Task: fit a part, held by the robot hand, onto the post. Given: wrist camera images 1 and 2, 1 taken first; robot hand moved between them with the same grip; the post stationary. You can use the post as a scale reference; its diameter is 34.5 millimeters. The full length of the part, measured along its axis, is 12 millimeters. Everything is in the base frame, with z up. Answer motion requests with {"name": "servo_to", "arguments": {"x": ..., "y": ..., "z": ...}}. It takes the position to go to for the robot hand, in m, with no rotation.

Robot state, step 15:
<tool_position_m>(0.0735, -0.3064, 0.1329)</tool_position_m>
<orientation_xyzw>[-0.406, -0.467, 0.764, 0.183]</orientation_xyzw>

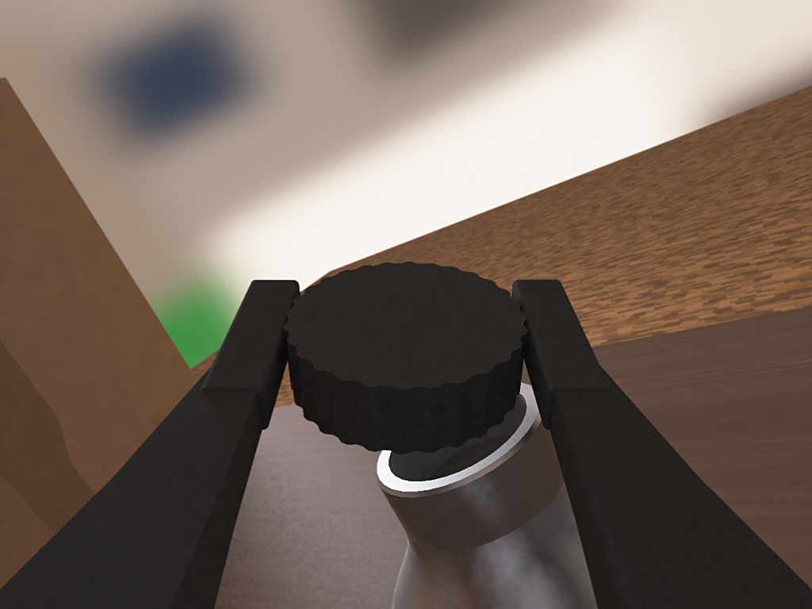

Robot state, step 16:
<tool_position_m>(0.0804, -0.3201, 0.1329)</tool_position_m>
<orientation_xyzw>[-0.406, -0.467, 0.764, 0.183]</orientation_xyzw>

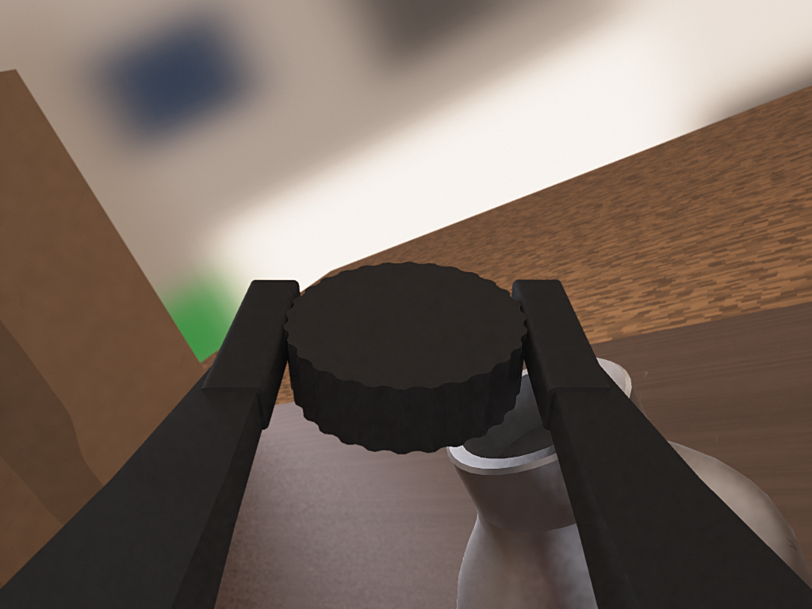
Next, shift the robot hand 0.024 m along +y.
{"name": "servo_to", "arguments": {"x": 0.0804, "y": -0.2961, "z": 0.1329}}
